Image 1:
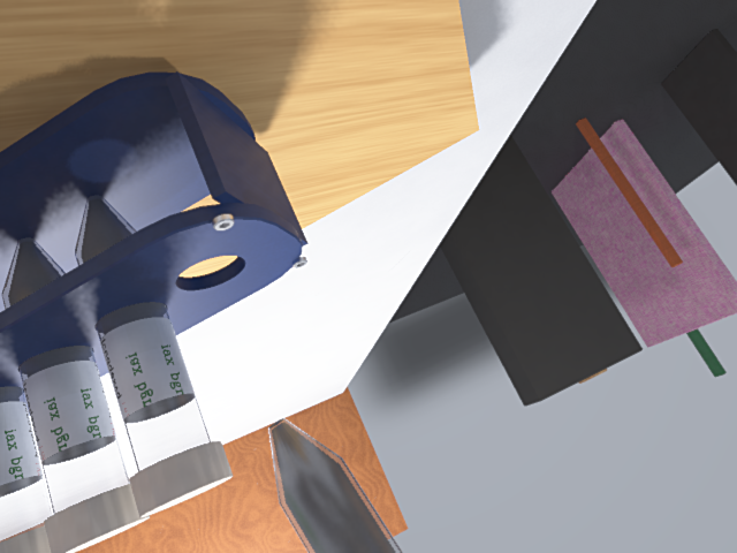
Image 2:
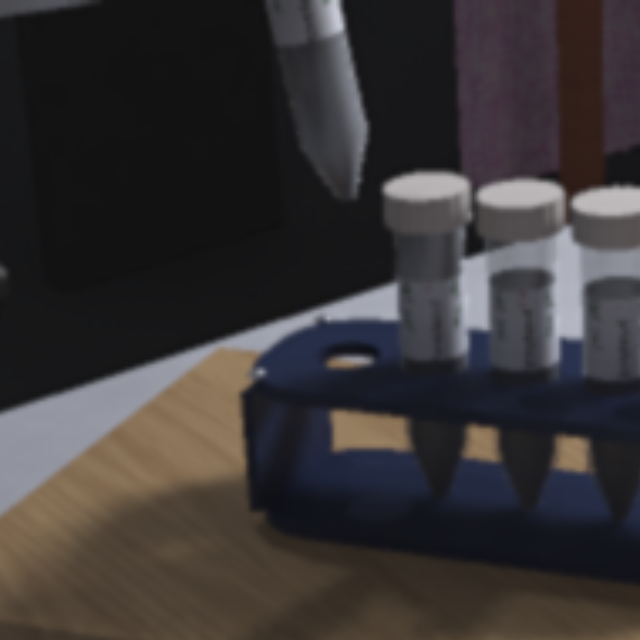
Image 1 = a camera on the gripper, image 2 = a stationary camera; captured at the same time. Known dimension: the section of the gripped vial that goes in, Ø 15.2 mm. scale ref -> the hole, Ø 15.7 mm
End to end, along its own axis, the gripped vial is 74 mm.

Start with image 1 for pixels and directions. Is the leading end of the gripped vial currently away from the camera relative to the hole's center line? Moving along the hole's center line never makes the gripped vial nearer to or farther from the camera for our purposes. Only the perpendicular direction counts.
yes
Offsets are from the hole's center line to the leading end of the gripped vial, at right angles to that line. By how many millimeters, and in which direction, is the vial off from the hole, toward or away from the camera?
4.2 mm away from the camera
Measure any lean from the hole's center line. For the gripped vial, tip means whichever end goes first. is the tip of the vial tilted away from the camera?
yes
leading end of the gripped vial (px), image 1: (276, 423)
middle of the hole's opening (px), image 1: (211, 273)
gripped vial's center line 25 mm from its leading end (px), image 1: (341, 530)
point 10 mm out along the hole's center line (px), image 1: (226, 313)
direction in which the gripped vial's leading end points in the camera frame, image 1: [-0.57, -0.76, 0.29]
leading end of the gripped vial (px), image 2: (347, 198)
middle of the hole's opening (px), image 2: (346, 354)
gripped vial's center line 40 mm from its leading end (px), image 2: (306, 21)
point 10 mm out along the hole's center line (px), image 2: (344, 313)
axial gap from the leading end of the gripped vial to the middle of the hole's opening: 35.5 mm
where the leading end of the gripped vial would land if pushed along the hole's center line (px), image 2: (356, 347)
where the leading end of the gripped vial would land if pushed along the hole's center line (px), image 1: (221, 278)
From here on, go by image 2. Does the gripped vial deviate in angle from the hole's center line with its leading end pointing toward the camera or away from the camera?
toward
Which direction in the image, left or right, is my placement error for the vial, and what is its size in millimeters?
Right, 2.3 mm
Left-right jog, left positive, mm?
2.3 mm
